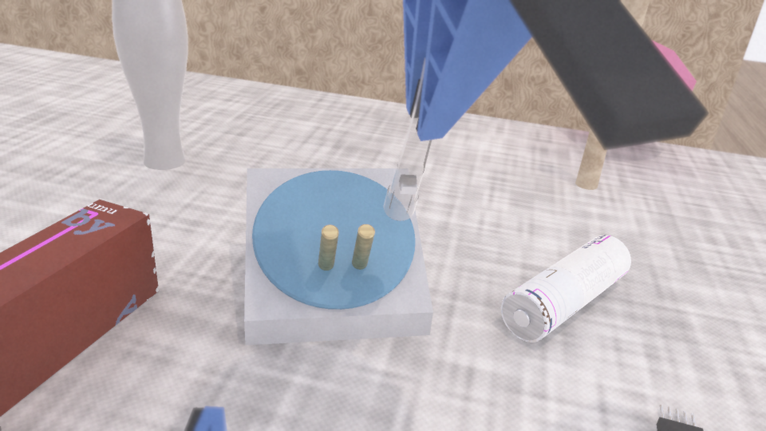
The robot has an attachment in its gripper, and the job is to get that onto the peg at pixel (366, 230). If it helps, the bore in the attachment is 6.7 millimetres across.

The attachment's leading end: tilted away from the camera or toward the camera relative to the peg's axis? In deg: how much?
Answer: 0 deg
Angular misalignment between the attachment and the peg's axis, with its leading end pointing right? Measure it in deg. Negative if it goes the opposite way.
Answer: 0
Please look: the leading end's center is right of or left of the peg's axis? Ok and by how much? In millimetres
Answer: right, 9.1 mm
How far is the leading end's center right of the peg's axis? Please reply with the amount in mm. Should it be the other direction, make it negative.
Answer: +9.1
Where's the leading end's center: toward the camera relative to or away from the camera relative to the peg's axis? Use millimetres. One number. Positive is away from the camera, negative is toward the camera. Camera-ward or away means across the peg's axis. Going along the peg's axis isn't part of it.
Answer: +5.4
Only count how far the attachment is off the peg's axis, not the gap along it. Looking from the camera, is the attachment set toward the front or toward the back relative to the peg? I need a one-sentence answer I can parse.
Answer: It is set toward the back.
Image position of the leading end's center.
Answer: [398, 208]
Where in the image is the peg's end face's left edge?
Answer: [359, 228]
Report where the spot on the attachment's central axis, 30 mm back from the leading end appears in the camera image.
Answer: [414, 152]
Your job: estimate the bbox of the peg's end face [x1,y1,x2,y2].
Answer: [359, 224, 373, 236]
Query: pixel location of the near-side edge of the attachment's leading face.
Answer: [395, 220]
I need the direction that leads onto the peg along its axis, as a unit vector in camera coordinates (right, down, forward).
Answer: [-0.15, 0.57, 0.81]
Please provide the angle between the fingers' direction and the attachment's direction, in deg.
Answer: 0 deg
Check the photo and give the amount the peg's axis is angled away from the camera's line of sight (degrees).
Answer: 34 deg
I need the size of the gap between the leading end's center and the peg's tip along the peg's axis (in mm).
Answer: 10.2 mm
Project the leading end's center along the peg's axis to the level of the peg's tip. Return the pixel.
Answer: [394, 224]
